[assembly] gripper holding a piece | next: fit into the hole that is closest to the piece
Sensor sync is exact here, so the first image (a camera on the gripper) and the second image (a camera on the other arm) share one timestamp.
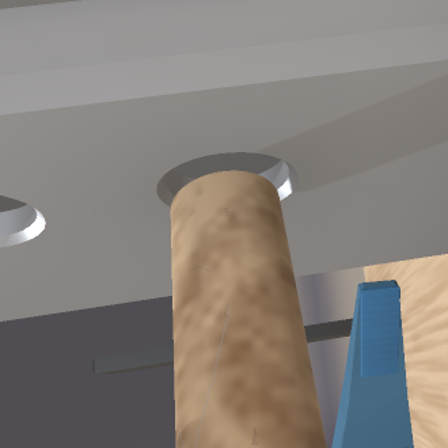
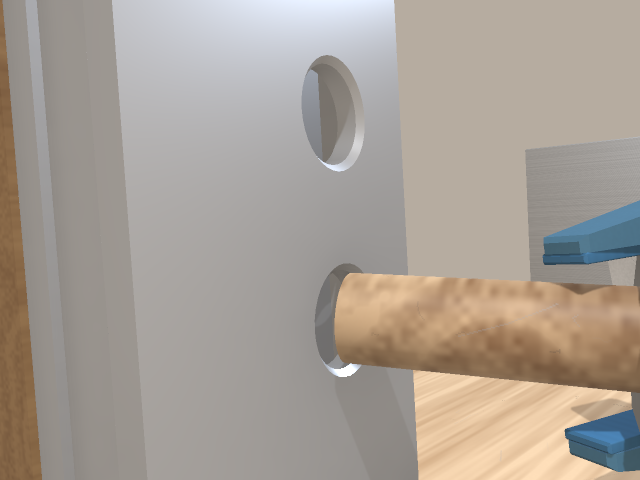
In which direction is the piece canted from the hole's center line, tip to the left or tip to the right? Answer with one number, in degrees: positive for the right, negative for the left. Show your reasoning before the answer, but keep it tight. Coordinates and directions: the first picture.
Tip at (226, 206)
30 mm back along its center line: (243, 374)
If it were straight, that would be at (237, 390)
The difference has a component of 7.7 px to the right
At about 6.9 px/mm, that's 7.7 / 6.9 = 1.1 mm
Its rear end leans asin(1.1 / 30) = 2° that way, so its tip points to the left
Final answer: -2
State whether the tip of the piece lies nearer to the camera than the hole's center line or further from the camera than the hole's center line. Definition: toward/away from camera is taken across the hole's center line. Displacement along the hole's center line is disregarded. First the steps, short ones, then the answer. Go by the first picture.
The first picture: tip at (226, 206), hole at (229, 186)
The second picture: tip at (349, 317), hole at (347, 319)
Let g be the gap along the axis, d the offset away from the first picture's camera, and s the offset to the right in the first picture
s ≈ -0.8 mm
In the first picture it looks 3.5 mm out along the axis: 0.9 g + 0.44 d = 3.5
In the second picture it looks 0.5 mm out along the axis: 0.85 g - 0.53 d + 0.06 s = 0.5
Solving: g = 2.5 mm, d = 2.9 mm
Final answer: further
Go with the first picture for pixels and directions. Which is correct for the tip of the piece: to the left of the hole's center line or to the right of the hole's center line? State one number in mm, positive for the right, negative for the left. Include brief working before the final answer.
Tip at (226, 206), hole at (229, 186)
Gap along the axis ≈ 2.5 mm
Pushed straight in, it lands at (225, 194)
Its miss has a component of 4.3 px to the left
Scale that way ≈ 5.62 px/mm
Offset = 4.3 / 5.62 = 0.8 mm
Final answer: -0.8
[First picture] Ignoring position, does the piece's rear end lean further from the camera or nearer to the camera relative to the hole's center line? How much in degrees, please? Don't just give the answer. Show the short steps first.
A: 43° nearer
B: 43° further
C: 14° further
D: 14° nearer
If it were straight, the piece would be seen about 66° from end-on
It's seen about 52° from end-on
Its rear end leans 66 - 52 = 14° nearer to the camera, so its tip points further from the camera
Final answer: D
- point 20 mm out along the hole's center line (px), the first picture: (236, 300)
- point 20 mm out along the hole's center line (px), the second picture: (430, 324)
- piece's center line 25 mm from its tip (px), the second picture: (467, 326)
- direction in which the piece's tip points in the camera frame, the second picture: [-0.93, -0.03, 0.36]
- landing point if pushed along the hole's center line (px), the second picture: (340, 317)
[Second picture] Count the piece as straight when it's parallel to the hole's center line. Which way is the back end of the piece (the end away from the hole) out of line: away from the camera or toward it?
Away from the camera
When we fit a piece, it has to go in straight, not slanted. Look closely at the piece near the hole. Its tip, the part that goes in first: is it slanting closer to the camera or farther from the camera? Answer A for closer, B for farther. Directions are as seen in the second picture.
A
